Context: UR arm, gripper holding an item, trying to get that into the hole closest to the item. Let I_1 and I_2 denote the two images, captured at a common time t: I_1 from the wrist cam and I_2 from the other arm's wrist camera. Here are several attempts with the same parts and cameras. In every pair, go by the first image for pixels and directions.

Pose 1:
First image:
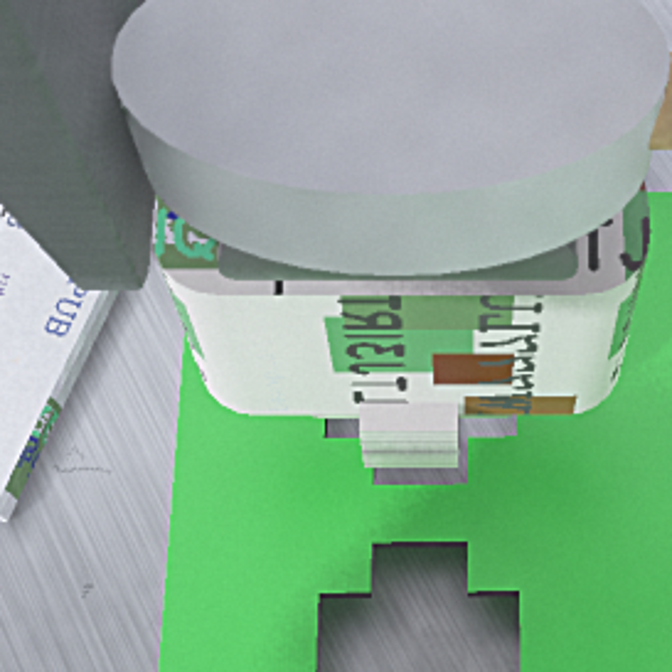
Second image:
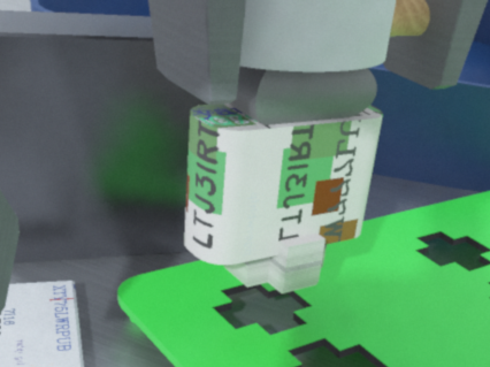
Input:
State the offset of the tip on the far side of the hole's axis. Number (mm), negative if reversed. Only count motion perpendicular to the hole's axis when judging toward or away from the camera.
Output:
-3
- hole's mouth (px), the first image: (420, 394)
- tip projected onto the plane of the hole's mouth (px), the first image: (419, 418)

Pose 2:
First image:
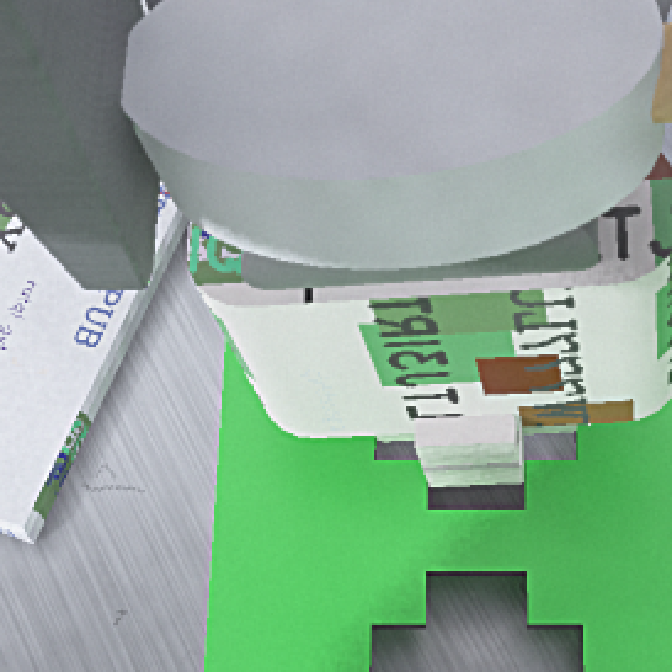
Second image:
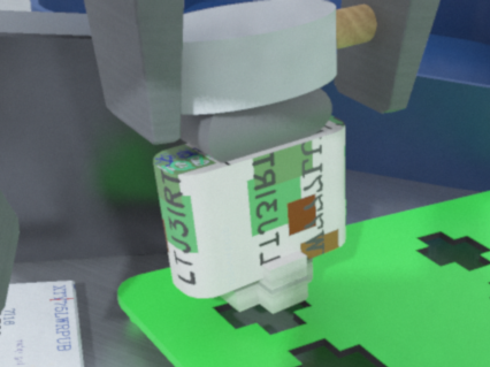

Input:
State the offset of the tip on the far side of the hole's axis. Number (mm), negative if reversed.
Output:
0
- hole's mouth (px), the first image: (475, 414)
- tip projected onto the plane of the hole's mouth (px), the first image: (477, 414)
